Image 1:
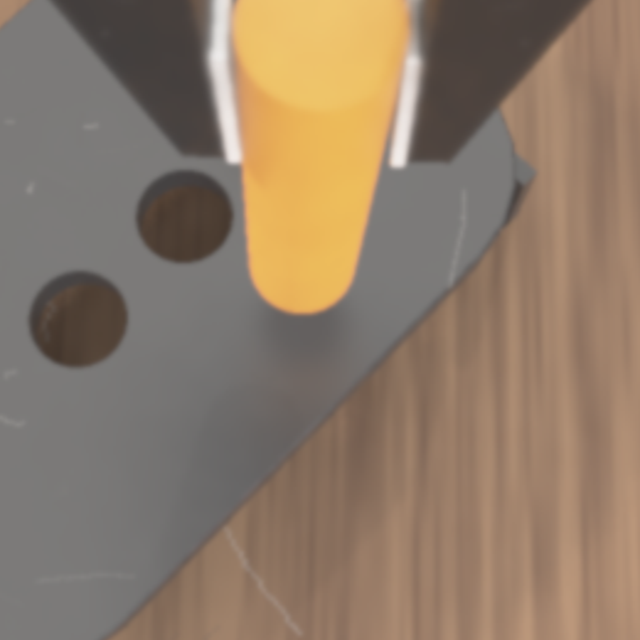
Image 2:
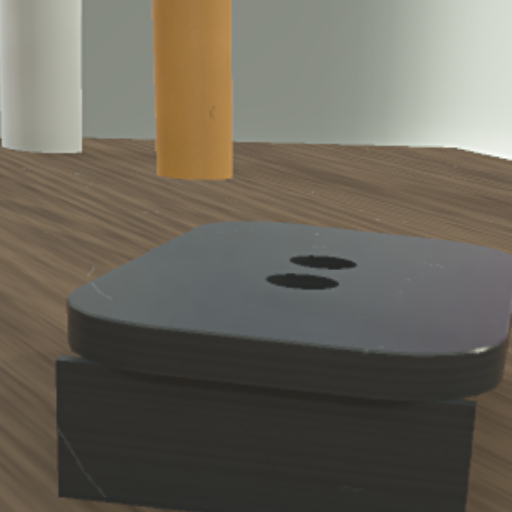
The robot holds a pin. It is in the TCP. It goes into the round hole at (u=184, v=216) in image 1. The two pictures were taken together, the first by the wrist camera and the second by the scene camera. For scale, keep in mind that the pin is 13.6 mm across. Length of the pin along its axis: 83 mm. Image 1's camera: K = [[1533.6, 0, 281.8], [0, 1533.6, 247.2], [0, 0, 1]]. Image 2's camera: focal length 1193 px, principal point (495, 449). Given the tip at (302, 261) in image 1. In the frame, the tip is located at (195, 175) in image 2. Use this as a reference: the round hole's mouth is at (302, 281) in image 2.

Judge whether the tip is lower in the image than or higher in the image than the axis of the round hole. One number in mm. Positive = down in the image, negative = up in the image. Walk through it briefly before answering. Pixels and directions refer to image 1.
Tip at (302, 261), round hole at (184, 216)
Gap along the axis ≈ 18.3 mm
Pushed straight in, it lands at (302, 294)
Its miss has a component of 78.4 px down in the image
Scale that way ≈ 6.8 px/mm
Offset = 78.4 / 6.8 = 11.5 mm
Answer: 11.5

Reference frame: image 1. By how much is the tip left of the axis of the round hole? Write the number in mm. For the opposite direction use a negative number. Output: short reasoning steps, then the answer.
Tip at (302, 261), round hole at (184, 216)
Gap along the axis ≈ 18.3 mm
Pushed straight in, it lands at (302, 294)
Its miss has a component of 118.8 px right
Scale that way ≈ 7.03 px/mm
Offset = 118.8 / 7.03 = 16.9 mm
Answer: -16.9

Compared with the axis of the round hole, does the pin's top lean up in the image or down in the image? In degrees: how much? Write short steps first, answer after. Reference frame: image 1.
Tip at (302, 261)
50 mm back along its center line: (311, 150)
If it were straight, that would be at (300, 134)
The difference has a component of 15.5 px down in the image
At about 9.68 px/mm, that's 15.5 / 9.68 = 1.6 mm
Its top leans asin(1.6 / 50) = 2° that way, so its tip points up in the image
Answer: 2° down

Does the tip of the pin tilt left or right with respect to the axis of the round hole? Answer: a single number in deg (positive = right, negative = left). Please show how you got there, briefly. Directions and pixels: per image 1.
Tip at (302, 261)
50 mm back along its center line: (311, 150)
If it were straight, that would be at (300, 134)
The difference has a component of 11.0 px right
At about 10.21 px/mm, that's 11.0 / 10.21 = 1.1 mm
Its top leans asin(1.1 / 50) = 1° that way, so its tip points left
Answer: -1
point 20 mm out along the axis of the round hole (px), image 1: (172, 173)
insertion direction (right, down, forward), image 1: [0.02, 0.26, 0.97]
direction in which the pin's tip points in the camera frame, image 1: [-0.01, 0.23, 0.97]
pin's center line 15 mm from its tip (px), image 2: (193, 90)
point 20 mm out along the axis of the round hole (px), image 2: (307, 175)
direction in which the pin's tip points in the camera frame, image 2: [-0.06, 0.95, 0.32]
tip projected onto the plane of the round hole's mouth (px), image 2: (193, 273)

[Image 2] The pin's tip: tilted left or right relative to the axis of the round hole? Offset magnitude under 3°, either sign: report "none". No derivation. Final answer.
none

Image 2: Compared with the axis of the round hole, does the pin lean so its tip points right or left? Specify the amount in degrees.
2° right
